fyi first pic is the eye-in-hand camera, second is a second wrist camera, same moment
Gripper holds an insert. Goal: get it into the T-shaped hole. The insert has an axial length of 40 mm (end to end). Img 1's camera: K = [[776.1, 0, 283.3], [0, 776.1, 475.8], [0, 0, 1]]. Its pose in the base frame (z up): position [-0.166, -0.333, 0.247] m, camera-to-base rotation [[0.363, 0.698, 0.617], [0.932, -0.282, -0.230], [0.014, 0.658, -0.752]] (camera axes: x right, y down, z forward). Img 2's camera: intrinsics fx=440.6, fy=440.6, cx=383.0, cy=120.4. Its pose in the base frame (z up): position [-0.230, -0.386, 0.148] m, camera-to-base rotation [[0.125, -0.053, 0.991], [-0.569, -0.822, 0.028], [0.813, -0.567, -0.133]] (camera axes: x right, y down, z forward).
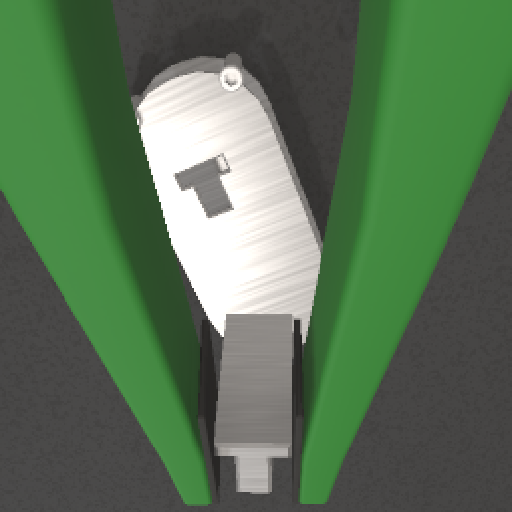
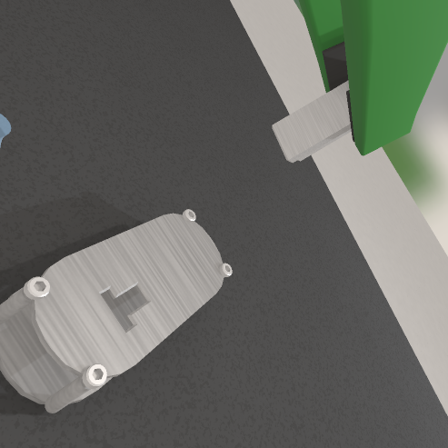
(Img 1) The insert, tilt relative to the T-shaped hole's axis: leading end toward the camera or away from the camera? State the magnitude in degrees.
Toward, 8.3°

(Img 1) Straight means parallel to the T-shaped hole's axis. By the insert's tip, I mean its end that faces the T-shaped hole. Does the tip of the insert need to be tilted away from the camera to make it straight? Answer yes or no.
yes

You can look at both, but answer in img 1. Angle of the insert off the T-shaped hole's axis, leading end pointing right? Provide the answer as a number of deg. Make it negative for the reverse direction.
0.5

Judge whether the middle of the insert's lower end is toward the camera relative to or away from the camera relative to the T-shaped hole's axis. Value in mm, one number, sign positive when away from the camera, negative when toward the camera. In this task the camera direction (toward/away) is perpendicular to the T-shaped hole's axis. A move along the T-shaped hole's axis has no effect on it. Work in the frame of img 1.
3.2

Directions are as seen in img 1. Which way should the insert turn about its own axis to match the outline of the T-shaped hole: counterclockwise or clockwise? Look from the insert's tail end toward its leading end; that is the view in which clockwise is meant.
Counterclockwise

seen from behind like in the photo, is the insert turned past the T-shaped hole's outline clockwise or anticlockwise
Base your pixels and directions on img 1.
clockwise
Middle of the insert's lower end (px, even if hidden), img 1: x=260, y=337
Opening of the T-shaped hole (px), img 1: x=209, y=189
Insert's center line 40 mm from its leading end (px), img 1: x=253, y=469
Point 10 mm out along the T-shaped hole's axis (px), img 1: x=207, y=203
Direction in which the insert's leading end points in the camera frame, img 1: [0.01, -0.76, 0.65]
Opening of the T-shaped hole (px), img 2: x=129, y=301
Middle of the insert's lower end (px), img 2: x=287, y=149
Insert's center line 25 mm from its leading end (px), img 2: x=347, y=113
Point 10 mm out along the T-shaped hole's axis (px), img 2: x=150, y=286
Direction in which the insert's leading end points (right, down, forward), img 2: [-0.86, 0.51, 0.01]
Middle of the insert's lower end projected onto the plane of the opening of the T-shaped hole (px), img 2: x=130, y=260
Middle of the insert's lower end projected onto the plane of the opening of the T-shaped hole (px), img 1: x=262, y=206

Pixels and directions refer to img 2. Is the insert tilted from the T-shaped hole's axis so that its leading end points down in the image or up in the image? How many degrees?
Up, 4.8°

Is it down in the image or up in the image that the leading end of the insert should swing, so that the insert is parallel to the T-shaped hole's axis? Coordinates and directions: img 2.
Down
